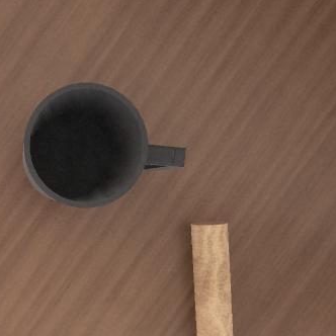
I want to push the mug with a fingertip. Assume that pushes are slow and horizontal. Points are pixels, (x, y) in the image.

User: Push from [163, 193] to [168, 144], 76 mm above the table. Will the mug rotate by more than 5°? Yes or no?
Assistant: Yes

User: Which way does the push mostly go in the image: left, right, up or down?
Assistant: up
